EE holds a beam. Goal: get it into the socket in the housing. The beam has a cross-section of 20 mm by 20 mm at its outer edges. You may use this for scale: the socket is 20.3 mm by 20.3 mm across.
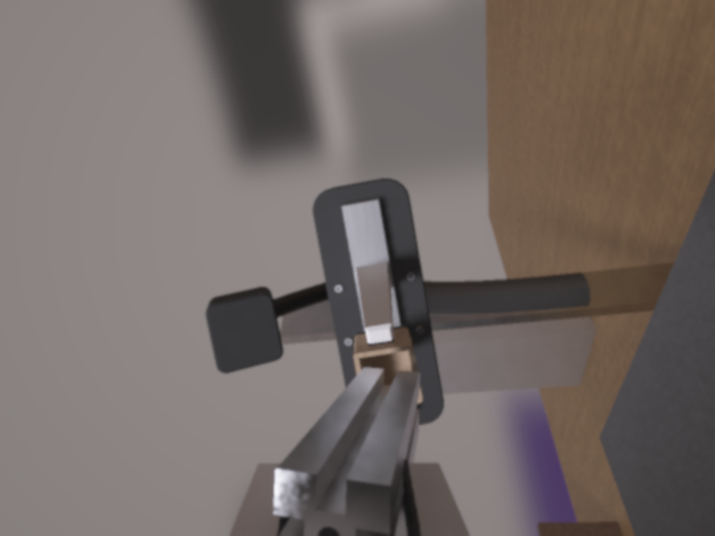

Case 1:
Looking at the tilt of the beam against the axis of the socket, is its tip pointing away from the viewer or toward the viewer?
Away
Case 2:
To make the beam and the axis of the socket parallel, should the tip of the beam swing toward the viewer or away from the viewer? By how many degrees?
14° toward
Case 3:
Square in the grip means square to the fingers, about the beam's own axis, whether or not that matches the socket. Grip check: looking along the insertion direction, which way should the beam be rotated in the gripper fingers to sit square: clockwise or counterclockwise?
Counterclockwise
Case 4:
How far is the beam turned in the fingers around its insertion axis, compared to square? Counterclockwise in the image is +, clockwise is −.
-3°
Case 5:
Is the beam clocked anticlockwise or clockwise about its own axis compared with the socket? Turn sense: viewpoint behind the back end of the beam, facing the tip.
Clockwise
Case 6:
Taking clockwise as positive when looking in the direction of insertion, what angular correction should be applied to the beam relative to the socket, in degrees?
-11°
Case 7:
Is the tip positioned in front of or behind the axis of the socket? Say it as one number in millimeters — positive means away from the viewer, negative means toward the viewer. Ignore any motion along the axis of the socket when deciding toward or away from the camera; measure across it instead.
-1.9
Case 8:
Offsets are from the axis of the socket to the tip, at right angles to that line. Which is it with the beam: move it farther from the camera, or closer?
Move it farther from the camera, 1.9 mm.
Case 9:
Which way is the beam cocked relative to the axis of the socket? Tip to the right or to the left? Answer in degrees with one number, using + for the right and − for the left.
+9
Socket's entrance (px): [388, 378]
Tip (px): [390, 398]
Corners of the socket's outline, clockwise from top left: [358, 358], [409, 350], [417, 398], [367, 405]
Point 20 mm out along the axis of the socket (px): [391, 403]
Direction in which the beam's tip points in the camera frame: [0.23, 0.12, 0.97]
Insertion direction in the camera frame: [0.06, -0.09, 0.99]
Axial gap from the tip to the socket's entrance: 19.8 mm
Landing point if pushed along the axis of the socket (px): [387, 374]
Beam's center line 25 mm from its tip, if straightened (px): [395, 440]
